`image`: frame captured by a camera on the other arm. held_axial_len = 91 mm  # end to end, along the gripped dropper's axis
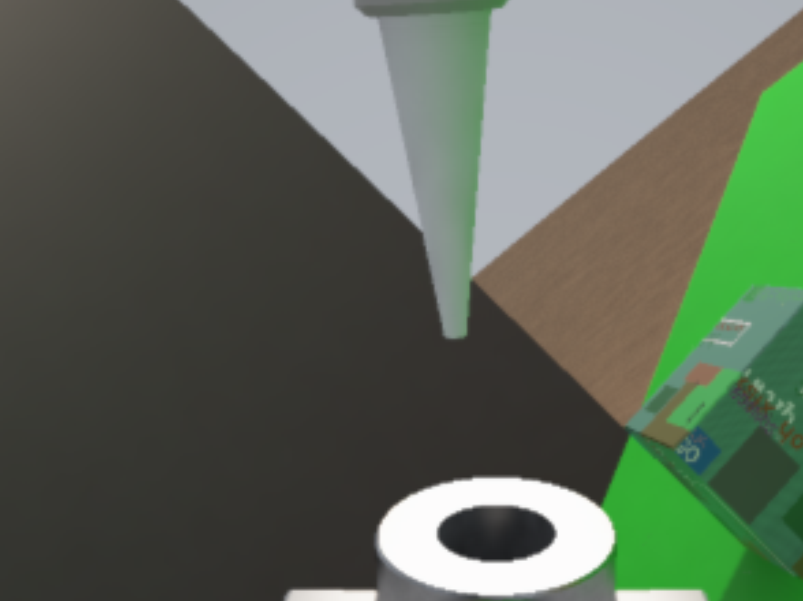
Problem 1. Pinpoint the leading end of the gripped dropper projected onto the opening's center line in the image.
[496, 341]

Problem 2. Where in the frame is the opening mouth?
[496, 532]

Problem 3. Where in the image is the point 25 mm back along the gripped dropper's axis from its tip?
[436, 52]

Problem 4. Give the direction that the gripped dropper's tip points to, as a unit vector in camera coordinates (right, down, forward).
[0.06, 0.94, 0.33]

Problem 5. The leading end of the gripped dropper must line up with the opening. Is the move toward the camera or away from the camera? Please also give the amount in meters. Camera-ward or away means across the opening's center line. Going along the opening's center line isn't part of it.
toward, 0.001 m

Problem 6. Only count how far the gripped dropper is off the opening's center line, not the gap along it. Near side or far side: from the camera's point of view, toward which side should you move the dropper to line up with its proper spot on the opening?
Near side

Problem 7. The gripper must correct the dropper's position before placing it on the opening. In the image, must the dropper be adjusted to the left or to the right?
To the right

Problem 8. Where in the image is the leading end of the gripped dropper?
[455, 335]

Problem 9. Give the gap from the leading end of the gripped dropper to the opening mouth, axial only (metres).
0.019 m

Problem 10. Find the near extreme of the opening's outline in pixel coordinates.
[497, 563]

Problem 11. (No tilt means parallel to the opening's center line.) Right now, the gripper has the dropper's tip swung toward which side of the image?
Right

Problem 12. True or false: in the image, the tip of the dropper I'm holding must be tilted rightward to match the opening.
False

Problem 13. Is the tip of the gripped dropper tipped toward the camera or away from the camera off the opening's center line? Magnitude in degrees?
toward, 6 degrees
